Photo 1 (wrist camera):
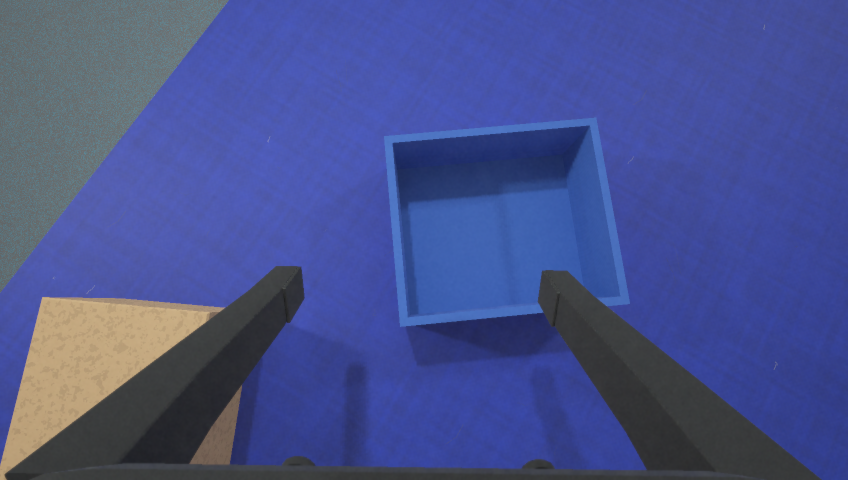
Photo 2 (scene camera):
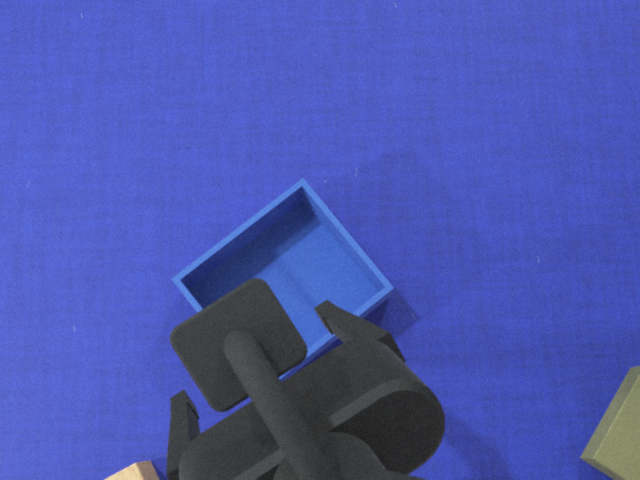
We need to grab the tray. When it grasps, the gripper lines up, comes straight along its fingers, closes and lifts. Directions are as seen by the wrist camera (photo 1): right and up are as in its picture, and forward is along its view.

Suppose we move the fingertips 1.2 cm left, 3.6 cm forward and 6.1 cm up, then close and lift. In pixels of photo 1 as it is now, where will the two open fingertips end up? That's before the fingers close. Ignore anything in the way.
(302, 146) and (491, 149)

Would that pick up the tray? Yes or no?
No
